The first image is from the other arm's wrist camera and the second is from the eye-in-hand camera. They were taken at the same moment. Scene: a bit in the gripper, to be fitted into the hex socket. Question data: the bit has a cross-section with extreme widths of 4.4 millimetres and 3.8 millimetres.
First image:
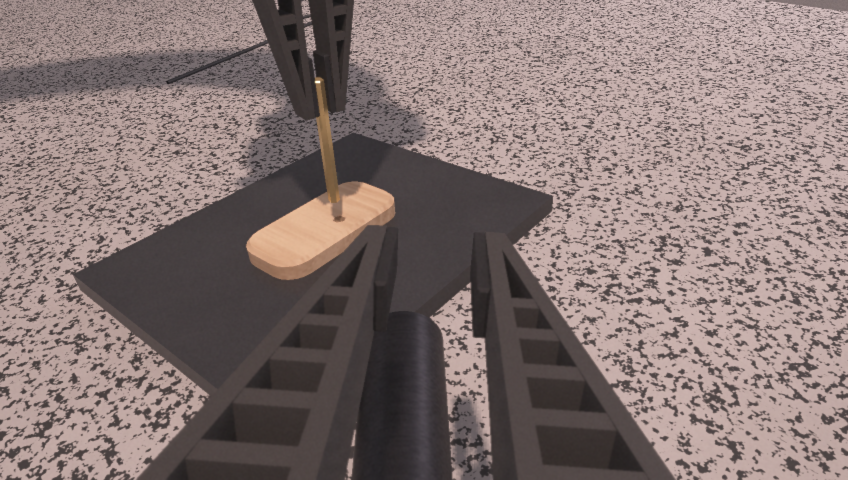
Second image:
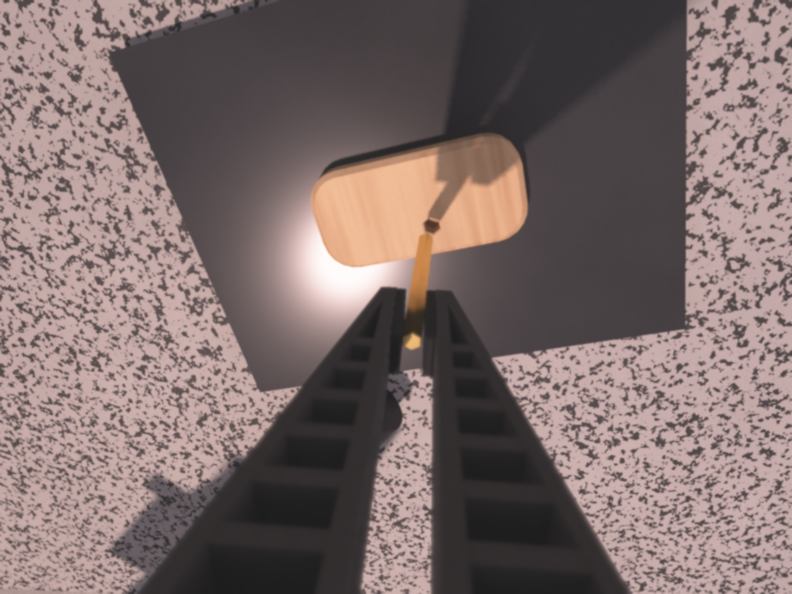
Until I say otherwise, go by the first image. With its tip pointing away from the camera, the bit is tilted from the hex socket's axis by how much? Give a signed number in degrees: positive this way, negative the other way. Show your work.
If it were straight, the bit would be seen about 60° from end-on
It's seen about 57° from end-on
Its rear end leans 60 - 57 = 3° nearer to the camera, so its tip points further from the camera
Answer: 3

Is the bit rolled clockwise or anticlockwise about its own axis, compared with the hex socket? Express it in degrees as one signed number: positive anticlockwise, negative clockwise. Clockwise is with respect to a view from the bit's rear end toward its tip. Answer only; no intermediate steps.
-16

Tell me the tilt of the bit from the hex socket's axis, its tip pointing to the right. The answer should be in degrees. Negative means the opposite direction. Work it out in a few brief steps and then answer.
Tip at [334, 200]
30 mm back along its center line: [324, 130]
If it were straight, that would be at [322, 128]
The difference has a component of 1.4 px to the right
At about 2.82 px/mm, that's 1.4 / 2.82 = 0.5 mm
Its rear end leans asin(0.5 / 30) = 1° that way, so its tip points to the left
Answer: -1

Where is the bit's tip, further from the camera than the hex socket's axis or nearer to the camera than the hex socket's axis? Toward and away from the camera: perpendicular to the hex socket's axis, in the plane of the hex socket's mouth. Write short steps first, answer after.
The first image: tip at [334, 200], hex socket at [339, 218]
The second image: tip at [426, 239], hex socket at [431, 225]
Let g be the gap along the axis, d the offset away from the first image's camera, and s the offset to the right in the first image
s ≈ -0.7 mm
In the first image it looks 7.1 mm out along the axis: 0.85 g + 0.52 d = 7.1
In the second image it looks 3.9 mm out along the axis: 0.32 g - 0.88 d + 0.34 s = 3.9
Solving: g = 9.2 mm, d = -1.4 mm
Answer: Nearer
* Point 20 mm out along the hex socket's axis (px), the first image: [331, 173]
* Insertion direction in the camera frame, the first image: [0.06, 0.83, 0.56]
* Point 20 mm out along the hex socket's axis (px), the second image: [429, 250]
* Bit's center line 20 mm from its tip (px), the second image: [421, 272]
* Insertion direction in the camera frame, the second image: [0.09, -0.45, 0.89]
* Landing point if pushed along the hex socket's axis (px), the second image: [427, 228]
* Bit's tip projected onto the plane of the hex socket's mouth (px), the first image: [337, 220]

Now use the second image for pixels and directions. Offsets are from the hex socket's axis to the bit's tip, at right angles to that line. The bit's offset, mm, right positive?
-1.2 mm

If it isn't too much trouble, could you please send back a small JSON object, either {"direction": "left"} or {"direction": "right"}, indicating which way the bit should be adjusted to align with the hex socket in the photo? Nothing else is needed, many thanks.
{"direction": "right"}
